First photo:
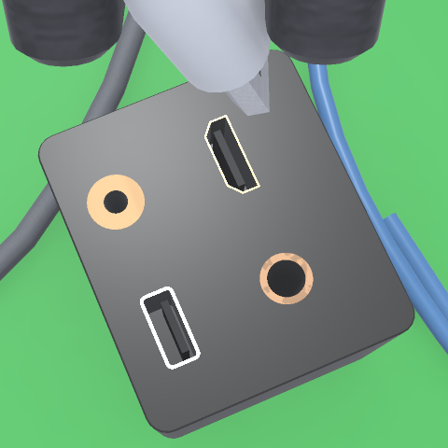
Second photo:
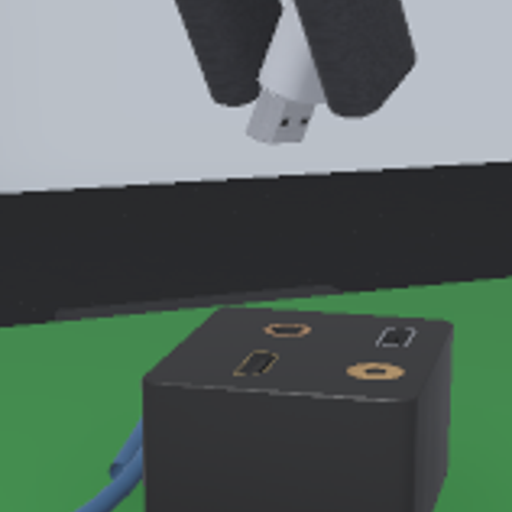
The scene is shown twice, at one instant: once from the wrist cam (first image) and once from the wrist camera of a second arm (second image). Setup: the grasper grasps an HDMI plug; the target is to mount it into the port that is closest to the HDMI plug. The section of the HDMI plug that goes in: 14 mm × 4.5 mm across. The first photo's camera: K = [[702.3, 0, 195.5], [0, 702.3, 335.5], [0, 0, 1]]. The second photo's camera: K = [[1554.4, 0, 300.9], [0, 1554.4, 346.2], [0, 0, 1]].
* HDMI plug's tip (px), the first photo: (250, 59)
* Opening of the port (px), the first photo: (229, 156)
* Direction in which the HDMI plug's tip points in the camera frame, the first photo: [0.36, 0.09, 0.93]
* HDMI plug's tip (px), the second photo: (276, 137)
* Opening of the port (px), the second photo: (258, 363)
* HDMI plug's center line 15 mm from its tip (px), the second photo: (306, 61)
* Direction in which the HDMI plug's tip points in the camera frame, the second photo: [-0.35, 0.85, 0.39]
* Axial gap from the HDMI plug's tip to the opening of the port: 40.7 mm
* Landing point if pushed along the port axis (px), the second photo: (275, 355)
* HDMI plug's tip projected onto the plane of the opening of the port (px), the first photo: (233, 188)

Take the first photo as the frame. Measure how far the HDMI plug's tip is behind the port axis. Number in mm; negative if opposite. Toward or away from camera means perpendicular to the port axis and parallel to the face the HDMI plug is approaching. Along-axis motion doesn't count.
-6.1

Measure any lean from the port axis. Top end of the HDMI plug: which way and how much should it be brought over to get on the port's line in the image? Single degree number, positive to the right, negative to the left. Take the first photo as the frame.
21°

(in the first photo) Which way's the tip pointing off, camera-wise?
Away from the camera.

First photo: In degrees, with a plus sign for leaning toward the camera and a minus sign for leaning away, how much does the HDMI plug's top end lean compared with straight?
+7°

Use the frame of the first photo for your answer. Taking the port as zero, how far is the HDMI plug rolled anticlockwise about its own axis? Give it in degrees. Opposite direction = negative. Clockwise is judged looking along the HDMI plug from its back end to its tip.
-23
